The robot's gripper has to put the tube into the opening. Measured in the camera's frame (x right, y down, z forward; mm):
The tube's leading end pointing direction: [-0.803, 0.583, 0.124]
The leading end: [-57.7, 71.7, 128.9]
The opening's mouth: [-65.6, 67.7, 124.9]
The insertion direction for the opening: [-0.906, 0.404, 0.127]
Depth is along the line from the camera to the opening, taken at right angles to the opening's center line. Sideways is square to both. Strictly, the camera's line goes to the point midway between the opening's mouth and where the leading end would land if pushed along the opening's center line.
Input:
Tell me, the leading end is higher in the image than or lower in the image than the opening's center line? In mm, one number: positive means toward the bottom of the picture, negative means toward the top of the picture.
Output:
5.0
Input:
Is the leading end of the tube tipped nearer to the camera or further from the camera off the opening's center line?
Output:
further
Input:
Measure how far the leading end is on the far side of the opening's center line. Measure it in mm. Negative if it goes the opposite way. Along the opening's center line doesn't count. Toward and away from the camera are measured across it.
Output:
6.7
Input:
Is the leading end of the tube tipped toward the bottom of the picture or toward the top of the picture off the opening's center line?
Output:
down
